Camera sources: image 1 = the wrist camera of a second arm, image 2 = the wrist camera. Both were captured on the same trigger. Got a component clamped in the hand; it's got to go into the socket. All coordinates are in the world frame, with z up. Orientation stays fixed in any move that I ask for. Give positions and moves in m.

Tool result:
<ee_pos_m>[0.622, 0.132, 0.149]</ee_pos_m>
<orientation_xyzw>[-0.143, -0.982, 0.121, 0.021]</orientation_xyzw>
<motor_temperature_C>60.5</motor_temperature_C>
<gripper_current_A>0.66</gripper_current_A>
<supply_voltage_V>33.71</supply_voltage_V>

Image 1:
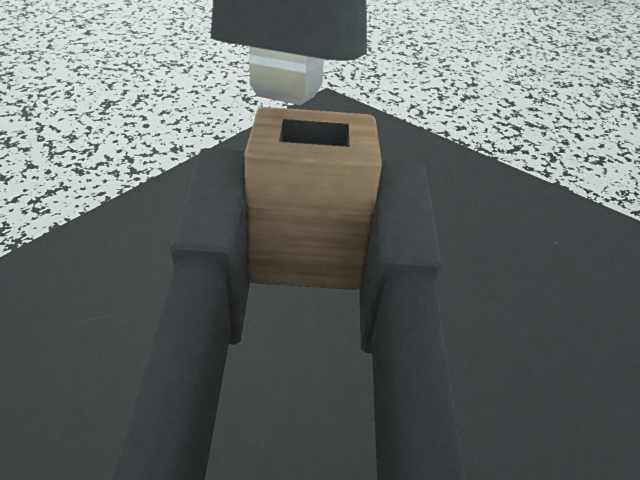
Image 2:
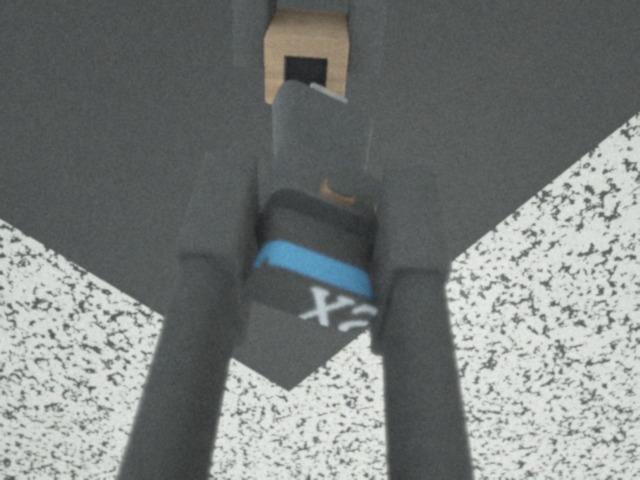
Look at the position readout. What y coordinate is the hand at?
0.132 m
